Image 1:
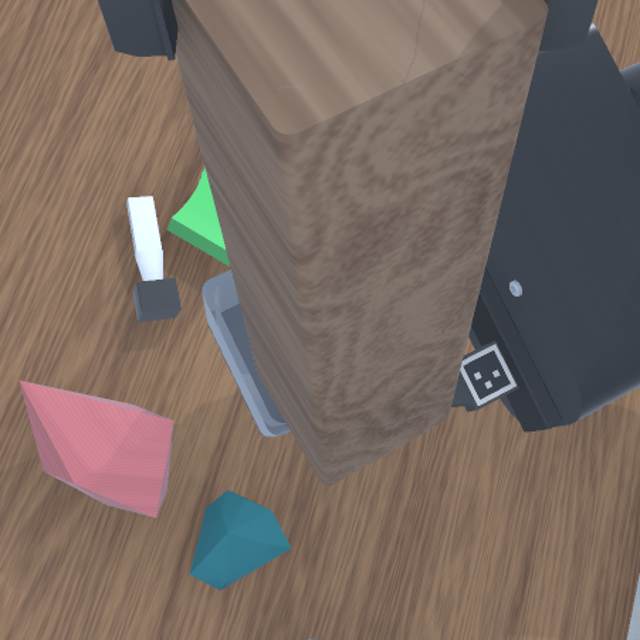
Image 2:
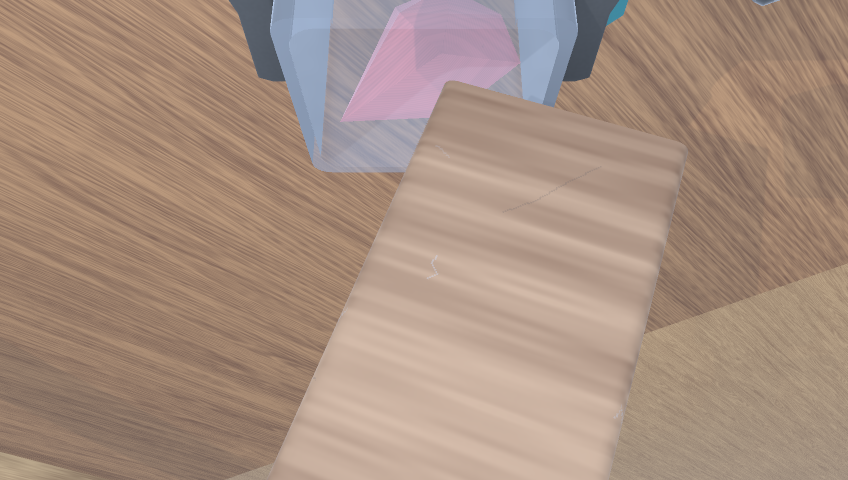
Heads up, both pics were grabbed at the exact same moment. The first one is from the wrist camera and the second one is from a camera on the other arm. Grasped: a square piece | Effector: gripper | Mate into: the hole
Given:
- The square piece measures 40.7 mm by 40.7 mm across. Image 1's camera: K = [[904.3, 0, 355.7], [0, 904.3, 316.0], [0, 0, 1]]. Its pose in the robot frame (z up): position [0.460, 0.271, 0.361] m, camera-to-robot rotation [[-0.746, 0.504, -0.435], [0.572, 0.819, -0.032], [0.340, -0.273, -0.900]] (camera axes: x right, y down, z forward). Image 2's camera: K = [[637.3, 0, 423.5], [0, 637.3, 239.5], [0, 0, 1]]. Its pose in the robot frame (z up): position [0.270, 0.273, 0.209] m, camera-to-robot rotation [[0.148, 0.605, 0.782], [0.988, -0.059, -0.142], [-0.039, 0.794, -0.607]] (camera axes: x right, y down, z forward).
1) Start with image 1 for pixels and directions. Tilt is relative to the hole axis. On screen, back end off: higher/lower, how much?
Higher, 19°
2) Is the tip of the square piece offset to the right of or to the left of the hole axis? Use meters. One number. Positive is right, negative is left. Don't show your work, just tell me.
+0.0100
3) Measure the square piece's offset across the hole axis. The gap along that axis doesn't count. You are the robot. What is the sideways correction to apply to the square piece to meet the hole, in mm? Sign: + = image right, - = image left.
-10.0 mm
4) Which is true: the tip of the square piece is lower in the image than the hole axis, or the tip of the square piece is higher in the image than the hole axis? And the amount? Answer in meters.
0.0208 m lower
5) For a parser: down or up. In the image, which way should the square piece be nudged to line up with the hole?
up
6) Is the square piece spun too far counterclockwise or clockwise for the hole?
Counterclockwise
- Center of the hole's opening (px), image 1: (312, 325)
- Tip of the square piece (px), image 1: (352, 392)
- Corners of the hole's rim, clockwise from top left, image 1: (208, 288), (347, 225), (414, 360), (276, 429)
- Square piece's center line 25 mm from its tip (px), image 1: (351, 355)
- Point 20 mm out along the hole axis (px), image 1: (319, 315)
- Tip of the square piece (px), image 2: (546, 175)
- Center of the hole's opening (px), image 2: (424, 109)
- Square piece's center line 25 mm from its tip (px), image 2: (506, 293)
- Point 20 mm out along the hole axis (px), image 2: (424, 200)
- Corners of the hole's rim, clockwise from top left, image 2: (283, 28), (564, 28), (523, 167), (324, 167)
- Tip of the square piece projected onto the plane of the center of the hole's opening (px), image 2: (540, 110)
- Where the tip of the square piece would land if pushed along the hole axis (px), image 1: (345, 395)
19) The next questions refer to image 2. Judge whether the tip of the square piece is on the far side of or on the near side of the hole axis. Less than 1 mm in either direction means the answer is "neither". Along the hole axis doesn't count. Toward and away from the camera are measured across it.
Far side
